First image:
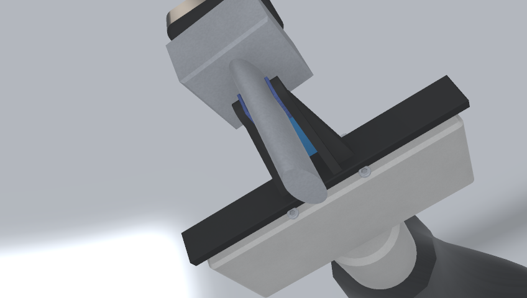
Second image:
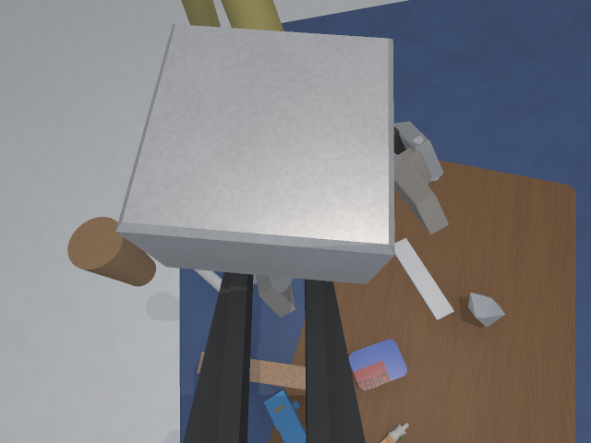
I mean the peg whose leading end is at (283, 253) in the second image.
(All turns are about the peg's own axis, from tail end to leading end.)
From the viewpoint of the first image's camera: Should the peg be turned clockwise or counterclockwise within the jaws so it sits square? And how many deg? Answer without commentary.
5° clockwise

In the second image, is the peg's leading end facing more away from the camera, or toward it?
Away

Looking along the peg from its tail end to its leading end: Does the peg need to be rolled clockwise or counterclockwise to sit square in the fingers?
Counterclockwise
